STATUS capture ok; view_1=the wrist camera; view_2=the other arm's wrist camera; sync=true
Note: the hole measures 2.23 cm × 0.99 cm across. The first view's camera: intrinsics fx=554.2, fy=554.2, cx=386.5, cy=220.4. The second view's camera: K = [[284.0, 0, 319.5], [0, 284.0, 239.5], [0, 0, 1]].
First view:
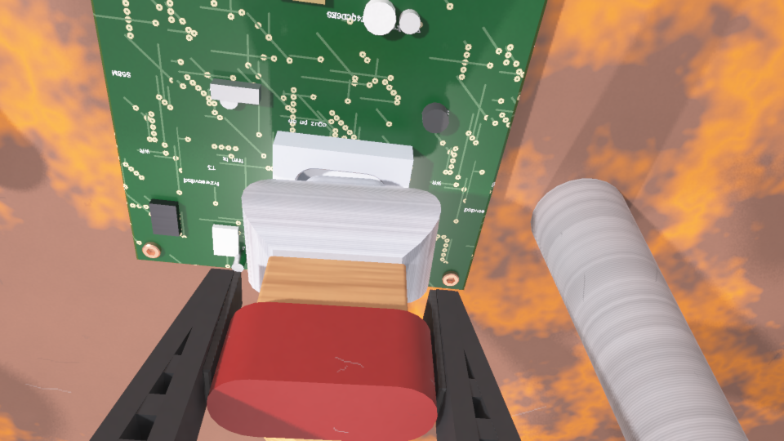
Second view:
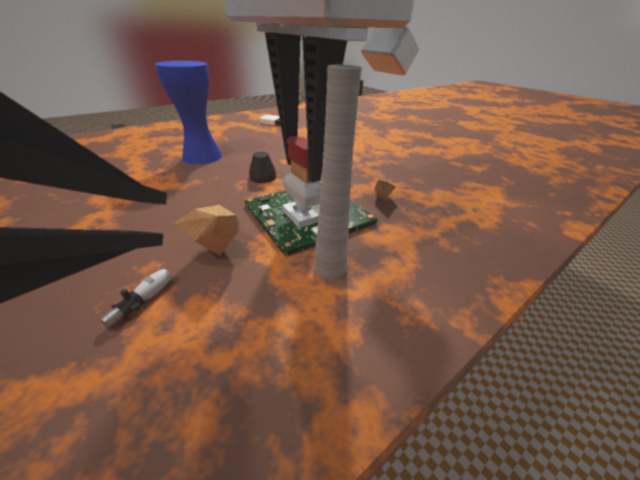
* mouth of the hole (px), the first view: (340, 189)
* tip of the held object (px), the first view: (345, 192)
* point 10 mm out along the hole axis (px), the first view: (337, 212)
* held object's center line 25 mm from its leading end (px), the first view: (338, 259)
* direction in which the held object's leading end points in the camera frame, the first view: [0.00, -0.59, 0.80]
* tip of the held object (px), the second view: (303, 206)
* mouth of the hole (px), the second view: (300, 210)
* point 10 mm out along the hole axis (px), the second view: (300, 201)
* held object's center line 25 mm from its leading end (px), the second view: (303, 182)
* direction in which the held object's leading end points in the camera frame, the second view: [-0.03, 0.79, 0.61]
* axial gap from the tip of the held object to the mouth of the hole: 4.4 mm
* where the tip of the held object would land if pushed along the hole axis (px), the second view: (303, 210)
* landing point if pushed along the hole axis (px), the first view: (346, 182)
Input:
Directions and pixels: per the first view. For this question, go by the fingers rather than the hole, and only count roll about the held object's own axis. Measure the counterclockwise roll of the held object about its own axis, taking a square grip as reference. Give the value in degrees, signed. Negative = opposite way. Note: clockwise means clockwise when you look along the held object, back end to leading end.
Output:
3
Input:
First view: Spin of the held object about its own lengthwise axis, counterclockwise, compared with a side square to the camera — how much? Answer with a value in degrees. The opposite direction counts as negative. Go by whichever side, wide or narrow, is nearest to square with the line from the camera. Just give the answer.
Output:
3
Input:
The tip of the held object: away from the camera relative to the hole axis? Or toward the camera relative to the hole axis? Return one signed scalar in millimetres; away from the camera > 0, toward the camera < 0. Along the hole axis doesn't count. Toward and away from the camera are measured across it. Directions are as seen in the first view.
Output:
-2.3
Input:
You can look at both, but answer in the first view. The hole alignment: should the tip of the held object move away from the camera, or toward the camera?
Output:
away
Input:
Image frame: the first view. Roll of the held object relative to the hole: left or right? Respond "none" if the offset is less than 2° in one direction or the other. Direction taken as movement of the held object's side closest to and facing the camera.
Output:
left
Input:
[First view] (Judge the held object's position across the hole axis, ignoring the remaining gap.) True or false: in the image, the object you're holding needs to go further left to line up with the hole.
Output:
True
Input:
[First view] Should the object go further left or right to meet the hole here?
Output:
left
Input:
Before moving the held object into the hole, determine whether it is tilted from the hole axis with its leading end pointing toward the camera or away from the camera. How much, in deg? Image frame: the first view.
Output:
0°
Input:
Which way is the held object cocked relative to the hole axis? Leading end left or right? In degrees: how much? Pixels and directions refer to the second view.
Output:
0°
